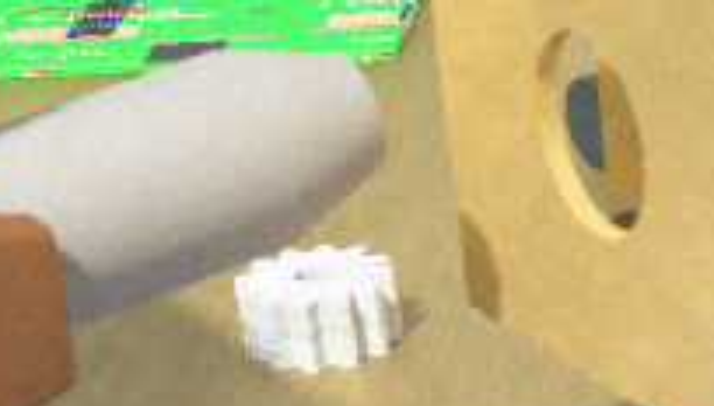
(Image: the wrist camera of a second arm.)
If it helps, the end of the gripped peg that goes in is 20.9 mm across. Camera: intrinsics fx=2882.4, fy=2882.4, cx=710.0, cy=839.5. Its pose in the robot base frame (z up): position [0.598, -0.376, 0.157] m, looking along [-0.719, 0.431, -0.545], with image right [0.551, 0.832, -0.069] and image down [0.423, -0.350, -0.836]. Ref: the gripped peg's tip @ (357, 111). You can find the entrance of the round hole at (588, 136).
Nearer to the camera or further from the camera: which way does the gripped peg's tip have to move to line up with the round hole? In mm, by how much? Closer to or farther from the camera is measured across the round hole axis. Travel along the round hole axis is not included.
Nearer, 17 mm
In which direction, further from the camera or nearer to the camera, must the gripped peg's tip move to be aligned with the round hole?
Nearer
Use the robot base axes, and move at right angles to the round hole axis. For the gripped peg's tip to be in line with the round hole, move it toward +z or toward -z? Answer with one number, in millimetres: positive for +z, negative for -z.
-2
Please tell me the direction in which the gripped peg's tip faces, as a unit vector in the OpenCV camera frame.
[0.84, -0.41, 0.36]
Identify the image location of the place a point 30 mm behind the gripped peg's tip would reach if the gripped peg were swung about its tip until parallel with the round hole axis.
(91, 183)
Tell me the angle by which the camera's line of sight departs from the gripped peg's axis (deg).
70°
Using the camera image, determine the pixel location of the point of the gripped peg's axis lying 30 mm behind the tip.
(94, 207)
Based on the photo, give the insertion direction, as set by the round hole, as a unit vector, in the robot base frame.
[0.00, 1.00, 0.00]
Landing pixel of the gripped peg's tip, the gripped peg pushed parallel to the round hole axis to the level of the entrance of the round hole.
(496, 73)
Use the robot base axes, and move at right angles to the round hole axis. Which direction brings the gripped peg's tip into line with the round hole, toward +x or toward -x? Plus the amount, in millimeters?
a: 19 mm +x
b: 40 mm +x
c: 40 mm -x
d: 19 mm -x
a
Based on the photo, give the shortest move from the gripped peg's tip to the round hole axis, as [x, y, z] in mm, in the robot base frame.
[18.6, 0.0, -2.1]
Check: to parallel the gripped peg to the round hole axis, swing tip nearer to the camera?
No
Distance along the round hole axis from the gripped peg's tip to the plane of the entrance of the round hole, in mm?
17 mm
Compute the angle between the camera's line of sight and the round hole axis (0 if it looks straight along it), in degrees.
62°
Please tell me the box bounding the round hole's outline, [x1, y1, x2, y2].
[534, 30, 645, 238]
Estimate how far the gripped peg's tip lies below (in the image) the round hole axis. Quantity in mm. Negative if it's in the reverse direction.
-9
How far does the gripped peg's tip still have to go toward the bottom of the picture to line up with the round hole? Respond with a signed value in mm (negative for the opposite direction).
9
